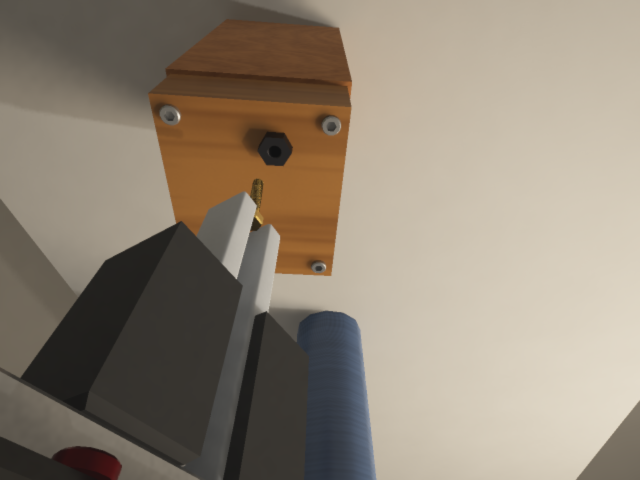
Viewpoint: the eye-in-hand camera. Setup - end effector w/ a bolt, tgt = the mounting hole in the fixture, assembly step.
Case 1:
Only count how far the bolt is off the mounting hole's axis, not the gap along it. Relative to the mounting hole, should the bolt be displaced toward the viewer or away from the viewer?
Toward the viewer
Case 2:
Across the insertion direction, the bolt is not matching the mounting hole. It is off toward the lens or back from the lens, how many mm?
Back from the lens, 2.3 mm.
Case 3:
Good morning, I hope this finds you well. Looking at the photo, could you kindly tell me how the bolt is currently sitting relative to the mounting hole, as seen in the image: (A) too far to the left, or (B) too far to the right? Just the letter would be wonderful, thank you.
A
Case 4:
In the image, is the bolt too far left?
Yes
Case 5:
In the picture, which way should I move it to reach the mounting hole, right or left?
right
